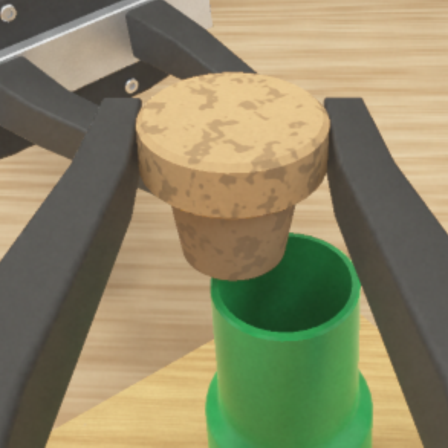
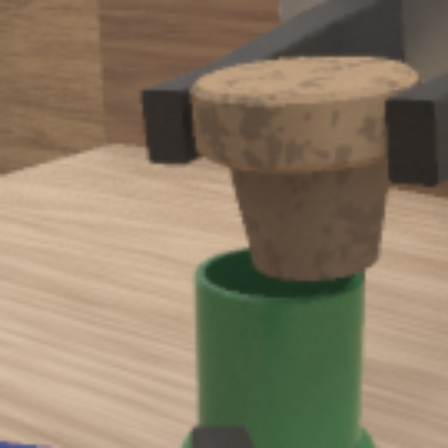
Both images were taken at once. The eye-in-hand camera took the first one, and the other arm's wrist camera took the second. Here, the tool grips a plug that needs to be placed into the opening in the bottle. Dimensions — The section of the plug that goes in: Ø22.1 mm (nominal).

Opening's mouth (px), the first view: (284, 280)
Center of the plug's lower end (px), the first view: (233, 245)
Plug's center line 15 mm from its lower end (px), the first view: (233, 172)
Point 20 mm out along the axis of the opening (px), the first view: (281, 185)
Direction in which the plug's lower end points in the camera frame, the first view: [0.00, 0.91, 0.41]
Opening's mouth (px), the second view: (279, 270)
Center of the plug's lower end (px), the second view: (316, 258)
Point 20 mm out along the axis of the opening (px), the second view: (278, 138)
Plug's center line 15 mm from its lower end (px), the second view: (309, 154)
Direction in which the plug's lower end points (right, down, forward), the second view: [0.12, 0.92, 0.37]
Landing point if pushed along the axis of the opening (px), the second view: (315, 289)
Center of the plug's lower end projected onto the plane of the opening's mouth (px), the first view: (234, 265)
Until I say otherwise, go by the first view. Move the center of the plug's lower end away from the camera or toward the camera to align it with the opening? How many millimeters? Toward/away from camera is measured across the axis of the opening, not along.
4.3 mm toward
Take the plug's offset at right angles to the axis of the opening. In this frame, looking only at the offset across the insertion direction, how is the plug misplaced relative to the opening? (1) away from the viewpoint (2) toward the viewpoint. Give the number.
1
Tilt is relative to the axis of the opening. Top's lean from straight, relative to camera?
2° away from the camera.
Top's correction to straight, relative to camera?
2° toward the camera.
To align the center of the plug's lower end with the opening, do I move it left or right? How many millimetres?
8.5 mm right
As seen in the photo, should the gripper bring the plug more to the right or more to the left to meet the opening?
It should bring it more to the right.
